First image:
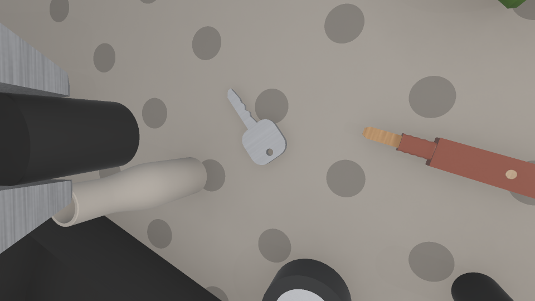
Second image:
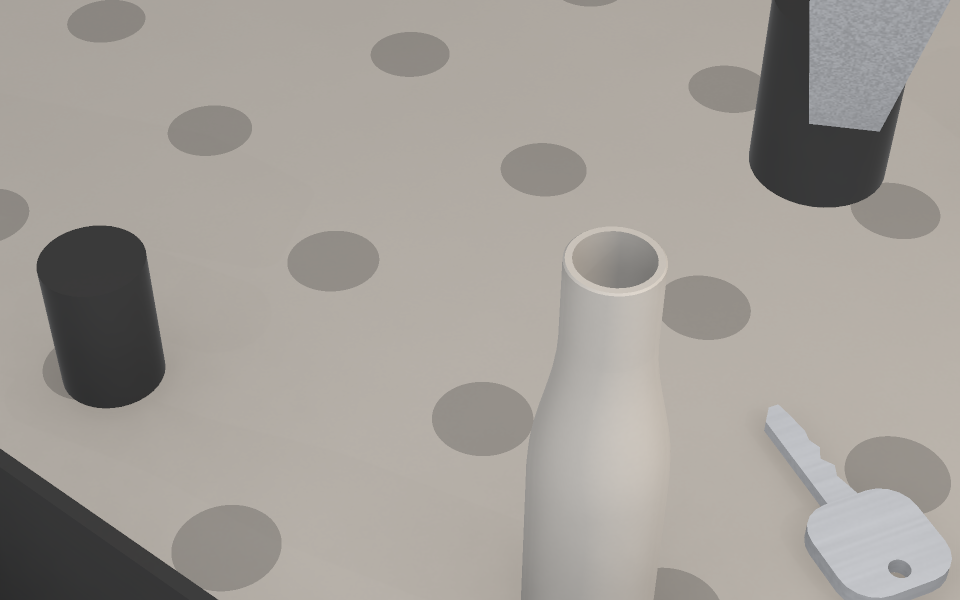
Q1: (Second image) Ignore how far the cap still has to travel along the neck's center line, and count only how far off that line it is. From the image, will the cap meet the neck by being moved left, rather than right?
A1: Yes

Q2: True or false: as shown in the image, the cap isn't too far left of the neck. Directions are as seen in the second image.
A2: True

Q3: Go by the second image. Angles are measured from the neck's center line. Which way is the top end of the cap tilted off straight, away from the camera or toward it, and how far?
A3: Toward the camera, 2 degrees

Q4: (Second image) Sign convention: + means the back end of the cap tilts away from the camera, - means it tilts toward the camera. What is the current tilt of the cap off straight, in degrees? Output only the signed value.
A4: -2

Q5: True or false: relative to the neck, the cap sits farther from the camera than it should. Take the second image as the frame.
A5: True
